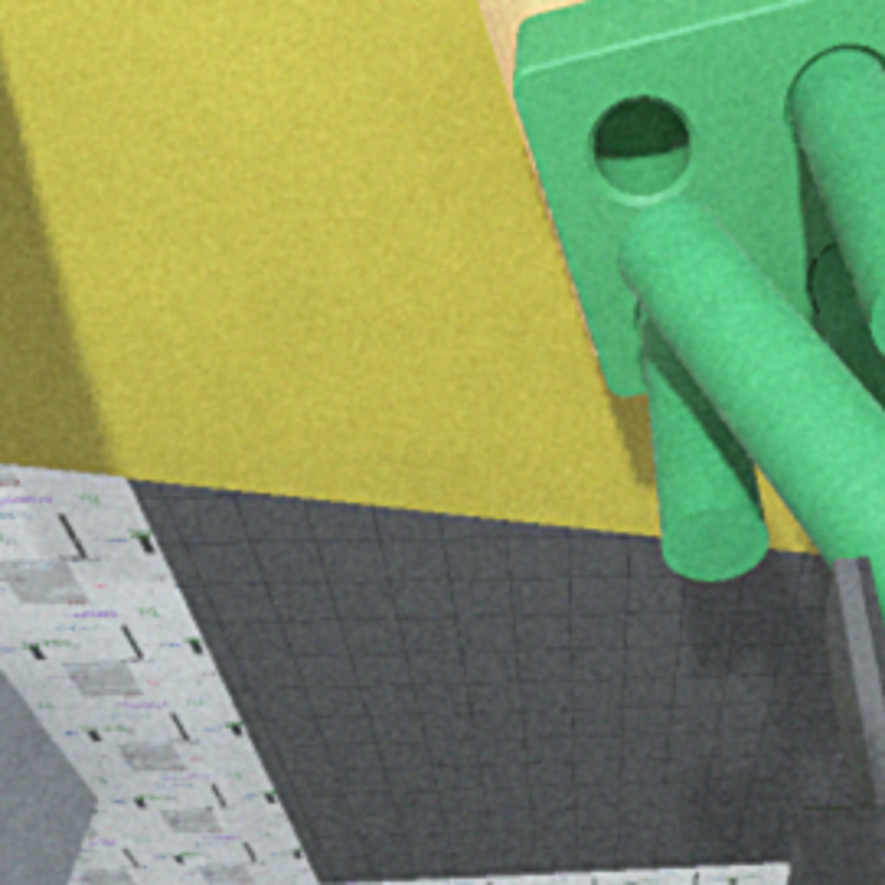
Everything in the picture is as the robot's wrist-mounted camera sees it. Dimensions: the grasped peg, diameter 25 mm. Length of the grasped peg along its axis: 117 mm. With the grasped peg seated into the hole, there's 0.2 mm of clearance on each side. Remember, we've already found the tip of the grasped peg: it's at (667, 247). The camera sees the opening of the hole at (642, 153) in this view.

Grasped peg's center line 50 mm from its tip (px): (774, 382)
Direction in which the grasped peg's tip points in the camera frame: [-0.43, -0.71, 0.56]
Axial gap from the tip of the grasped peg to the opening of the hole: 0.0442 m
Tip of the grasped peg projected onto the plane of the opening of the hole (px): (654, 158)
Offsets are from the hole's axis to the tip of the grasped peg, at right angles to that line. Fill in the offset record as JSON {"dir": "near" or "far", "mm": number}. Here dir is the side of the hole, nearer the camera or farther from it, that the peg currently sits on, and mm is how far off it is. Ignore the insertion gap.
{"dir": "far", "mm": 1.6}
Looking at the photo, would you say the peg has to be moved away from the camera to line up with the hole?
No
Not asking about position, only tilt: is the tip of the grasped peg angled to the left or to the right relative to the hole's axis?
Left
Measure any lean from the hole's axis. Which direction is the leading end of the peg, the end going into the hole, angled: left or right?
left
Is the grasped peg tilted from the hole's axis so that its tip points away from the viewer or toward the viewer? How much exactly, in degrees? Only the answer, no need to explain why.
Toward, 7 degrees
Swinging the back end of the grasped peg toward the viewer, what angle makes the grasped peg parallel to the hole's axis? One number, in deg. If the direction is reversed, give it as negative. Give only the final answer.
7
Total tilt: 22 degrees
